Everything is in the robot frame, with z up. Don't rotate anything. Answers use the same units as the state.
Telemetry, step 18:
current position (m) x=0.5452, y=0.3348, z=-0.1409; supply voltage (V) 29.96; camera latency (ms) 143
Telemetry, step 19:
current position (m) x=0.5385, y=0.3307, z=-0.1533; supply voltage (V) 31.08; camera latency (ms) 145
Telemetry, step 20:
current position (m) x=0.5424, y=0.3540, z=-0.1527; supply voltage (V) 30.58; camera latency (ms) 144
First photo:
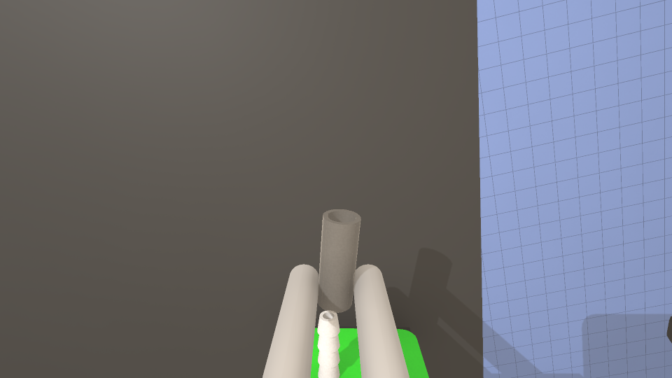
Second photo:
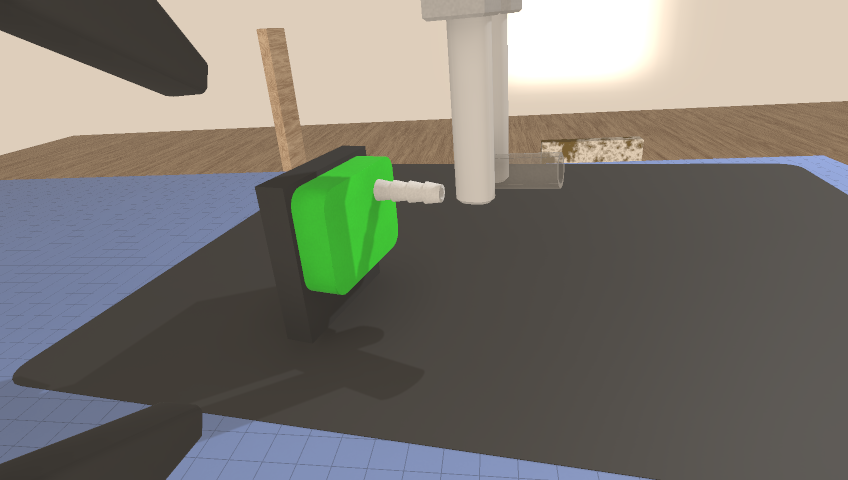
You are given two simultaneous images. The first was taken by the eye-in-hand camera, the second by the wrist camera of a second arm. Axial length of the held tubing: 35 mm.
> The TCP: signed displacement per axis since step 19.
x=0.0039, y=0.0233, z=0.0006
